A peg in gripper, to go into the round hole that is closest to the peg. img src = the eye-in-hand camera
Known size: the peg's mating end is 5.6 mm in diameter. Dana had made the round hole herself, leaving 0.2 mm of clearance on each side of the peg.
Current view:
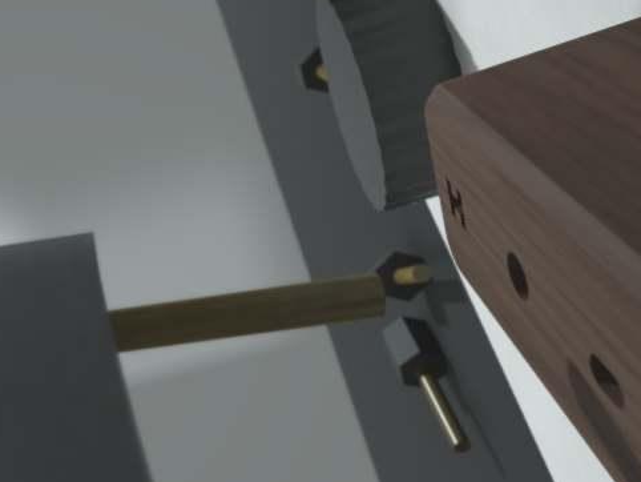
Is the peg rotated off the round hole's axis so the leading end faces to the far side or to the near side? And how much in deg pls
10° to the far side
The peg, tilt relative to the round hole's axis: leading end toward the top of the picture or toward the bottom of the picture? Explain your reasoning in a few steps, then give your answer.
Leading end at (378, 295)
30 mm back along its center line: (135, 328)
If it were straight, that would be at (144, 359)
The difference has a component of 31.3 px toward the top of the picture
At about 7.75 px/mm, that's 31.3 / 7.75 = 4.0 mm
Its rear end leans asin(4.0 / 30) = 8° that way, so its leading end points toward the bottom of the picture
Answer: down
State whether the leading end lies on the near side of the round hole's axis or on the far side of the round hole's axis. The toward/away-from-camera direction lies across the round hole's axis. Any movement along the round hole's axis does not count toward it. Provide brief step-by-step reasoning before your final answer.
Leading end at (378, 295), round hole at (517, 276)
Gap along the axis ≈ 14.9 mm
Pushed straight in, it lands at (507, 259)
Its miss has a component of 4.1 px to the far side
Scale that way ≈ 2.36 px/mm
Offset = 4.1 / 2.36 = 1.7 mm
Answer: far side
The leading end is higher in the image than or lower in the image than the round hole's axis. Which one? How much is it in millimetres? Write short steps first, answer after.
Leading end at (378, 295), round hole at (517, 276)
Gap along the axis ≈ 14.9 mm
Pushed straight in, it lands at (507, 259)
Its miss has a component of 19.3 px toward the top of the picture
Scale that way ≈ 8.57 px/mm
Offset = 19.3 / 8.57 = 2.3 mm
Answer: 2.3 mm higher
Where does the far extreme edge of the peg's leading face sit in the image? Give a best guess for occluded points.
(371, 296)
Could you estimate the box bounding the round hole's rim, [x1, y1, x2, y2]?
[507, 251, 528, 301]
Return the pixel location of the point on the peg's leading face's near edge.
(385, 293)
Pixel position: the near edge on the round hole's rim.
(524, 274)
